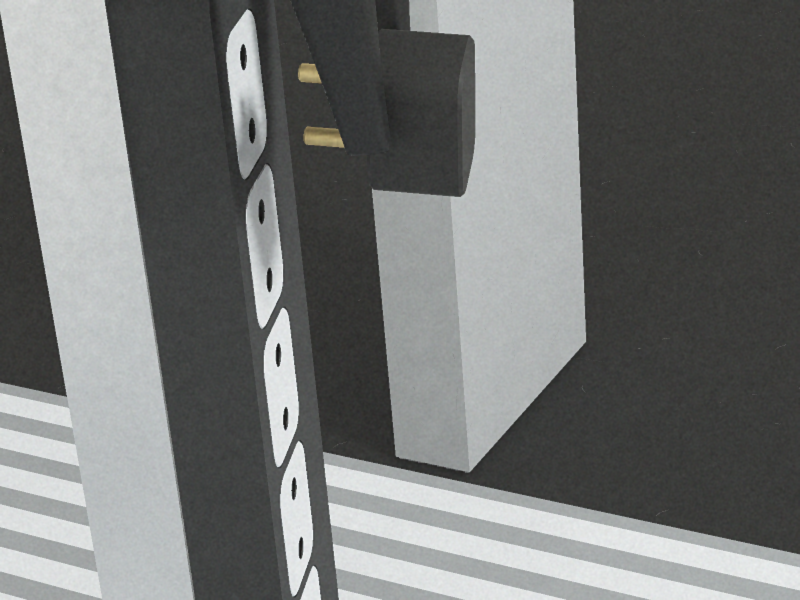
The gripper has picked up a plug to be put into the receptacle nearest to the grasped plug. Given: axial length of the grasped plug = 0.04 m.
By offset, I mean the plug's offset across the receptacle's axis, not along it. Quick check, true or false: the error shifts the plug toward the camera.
True

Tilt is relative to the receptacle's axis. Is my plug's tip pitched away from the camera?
No.

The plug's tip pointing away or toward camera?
toward

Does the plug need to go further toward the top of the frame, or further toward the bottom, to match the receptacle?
Further toward the top

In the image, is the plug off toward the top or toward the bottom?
Bottom

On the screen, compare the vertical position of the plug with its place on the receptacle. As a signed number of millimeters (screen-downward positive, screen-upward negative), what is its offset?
+3 mm

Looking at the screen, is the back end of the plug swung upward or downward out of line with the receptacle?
downward
